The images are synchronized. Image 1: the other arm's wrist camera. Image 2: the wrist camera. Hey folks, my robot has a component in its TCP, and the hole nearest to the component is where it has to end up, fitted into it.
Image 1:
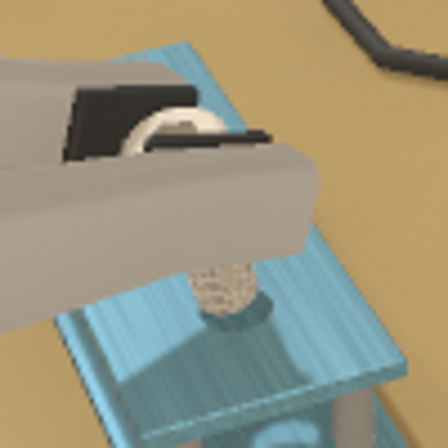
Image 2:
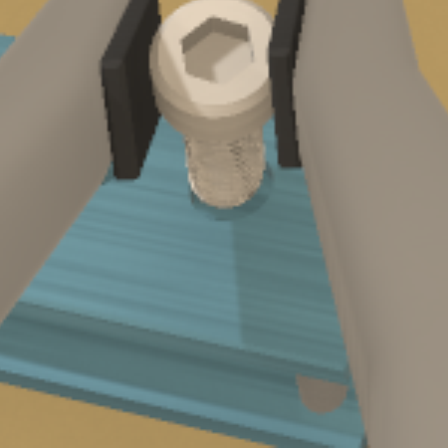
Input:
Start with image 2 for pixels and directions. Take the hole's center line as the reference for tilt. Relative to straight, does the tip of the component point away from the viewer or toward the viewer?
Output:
away
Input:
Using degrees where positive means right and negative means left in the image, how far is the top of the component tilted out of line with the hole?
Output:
3°
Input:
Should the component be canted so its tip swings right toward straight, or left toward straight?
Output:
Right
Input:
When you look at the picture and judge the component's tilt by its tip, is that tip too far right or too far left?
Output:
The tip is too far left.
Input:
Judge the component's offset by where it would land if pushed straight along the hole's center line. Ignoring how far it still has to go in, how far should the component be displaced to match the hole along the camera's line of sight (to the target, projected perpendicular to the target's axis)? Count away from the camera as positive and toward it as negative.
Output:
+0.9 mm
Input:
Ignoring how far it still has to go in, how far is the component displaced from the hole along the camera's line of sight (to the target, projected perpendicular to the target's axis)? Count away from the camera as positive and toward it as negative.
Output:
-0.9 mm
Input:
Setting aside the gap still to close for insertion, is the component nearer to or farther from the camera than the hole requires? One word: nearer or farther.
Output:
nearer
